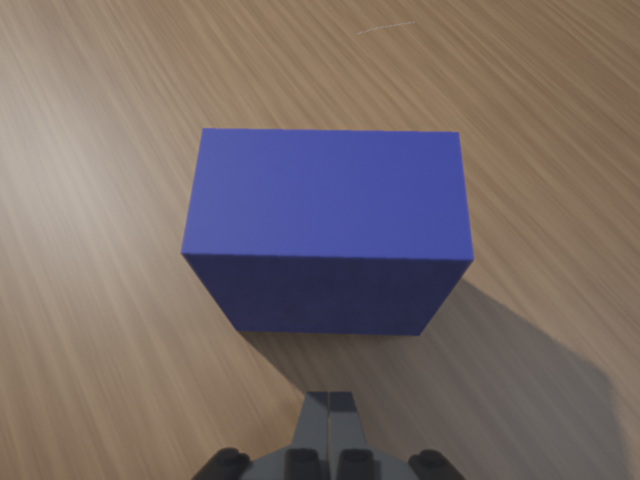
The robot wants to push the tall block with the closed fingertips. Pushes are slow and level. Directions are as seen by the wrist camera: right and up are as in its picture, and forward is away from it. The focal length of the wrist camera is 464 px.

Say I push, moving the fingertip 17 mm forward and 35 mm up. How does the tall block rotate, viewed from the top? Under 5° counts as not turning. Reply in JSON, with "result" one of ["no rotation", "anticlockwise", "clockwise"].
{"result": "no rotation"}

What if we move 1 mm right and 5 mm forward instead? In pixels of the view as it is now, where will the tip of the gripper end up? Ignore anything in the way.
[332, 420]
